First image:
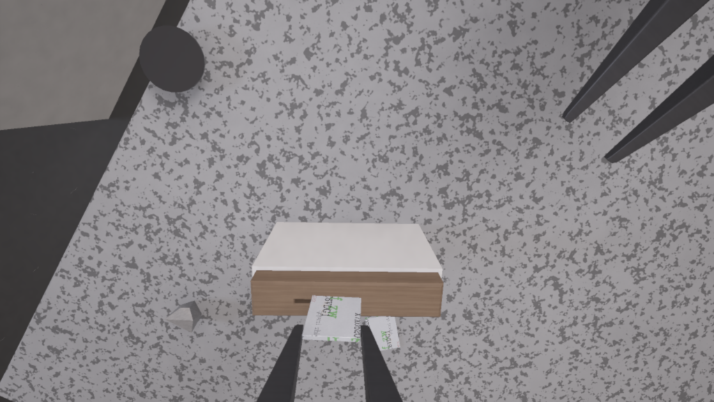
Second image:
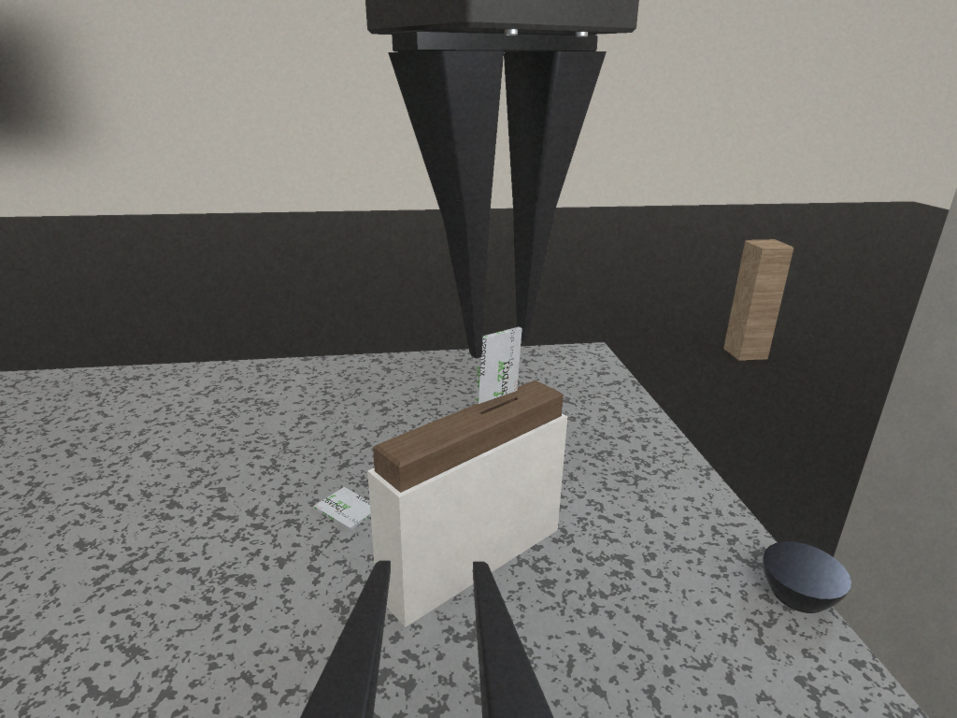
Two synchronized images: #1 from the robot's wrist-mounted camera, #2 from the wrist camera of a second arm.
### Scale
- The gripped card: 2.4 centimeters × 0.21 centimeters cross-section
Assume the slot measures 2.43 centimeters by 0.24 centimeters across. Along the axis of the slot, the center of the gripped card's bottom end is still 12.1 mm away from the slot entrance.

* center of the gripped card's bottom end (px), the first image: (336, 298)
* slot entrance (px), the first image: (317, 301)
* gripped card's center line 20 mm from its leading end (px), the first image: (333, 321)
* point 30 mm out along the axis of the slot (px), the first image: (311, 336)
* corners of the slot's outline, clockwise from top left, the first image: (294, 299), (340, 300), (340, 304), (294, 303)
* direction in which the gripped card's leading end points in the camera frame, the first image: [0.02, -0.27, 0.96]
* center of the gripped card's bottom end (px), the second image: (496, 396)
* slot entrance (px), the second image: (499, 405)
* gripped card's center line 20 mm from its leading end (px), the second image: (499, 357)
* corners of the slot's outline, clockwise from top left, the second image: (478, 411), (515, 396), (518, 398), (482, 413)
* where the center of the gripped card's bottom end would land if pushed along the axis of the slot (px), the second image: (495, 419)
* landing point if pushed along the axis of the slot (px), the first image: (337, 286)
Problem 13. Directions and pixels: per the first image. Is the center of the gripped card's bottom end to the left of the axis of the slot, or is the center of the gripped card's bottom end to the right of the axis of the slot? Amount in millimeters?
right, 9.7 mm
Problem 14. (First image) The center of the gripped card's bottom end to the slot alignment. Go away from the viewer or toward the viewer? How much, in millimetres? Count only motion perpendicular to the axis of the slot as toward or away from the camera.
away, 10.2 mm
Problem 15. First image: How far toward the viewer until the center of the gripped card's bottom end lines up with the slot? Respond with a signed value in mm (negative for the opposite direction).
-10.2
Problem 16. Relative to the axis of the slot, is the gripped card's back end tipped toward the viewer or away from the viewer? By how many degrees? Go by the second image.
away, 2°
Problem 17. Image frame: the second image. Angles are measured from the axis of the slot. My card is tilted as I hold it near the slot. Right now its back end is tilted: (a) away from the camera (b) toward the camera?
a
